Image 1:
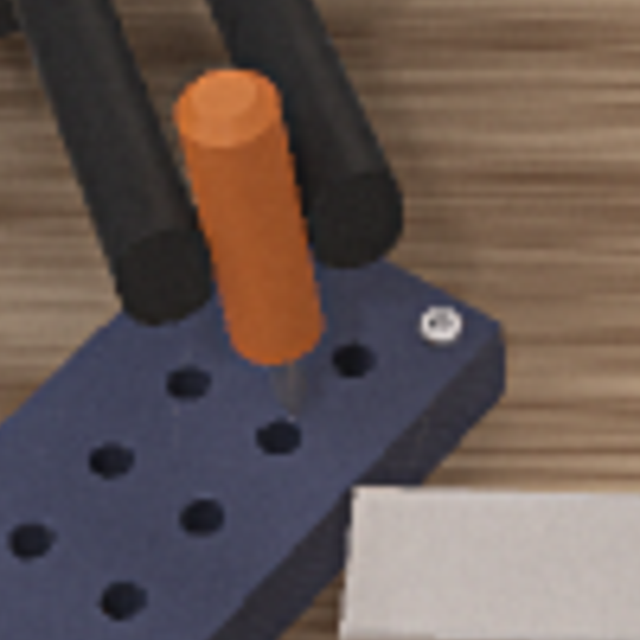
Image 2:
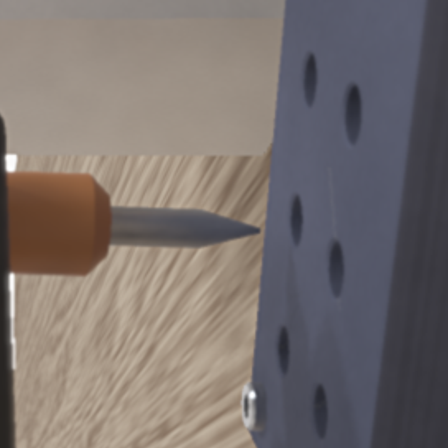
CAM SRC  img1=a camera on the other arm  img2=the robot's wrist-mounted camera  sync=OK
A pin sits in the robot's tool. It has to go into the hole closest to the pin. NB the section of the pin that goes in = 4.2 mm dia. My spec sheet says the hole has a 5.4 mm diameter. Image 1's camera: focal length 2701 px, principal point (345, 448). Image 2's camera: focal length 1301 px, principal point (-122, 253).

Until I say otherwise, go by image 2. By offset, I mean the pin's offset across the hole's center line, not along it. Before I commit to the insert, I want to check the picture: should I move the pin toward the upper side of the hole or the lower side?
Move it toward the upper side in the picture.
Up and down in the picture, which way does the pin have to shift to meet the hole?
Up
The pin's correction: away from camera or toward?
Toward the camera.
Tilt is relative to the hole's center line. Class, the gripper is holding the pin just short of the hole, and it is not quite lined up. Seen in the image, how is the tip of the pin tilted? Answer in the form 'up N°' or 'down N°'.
down 2°
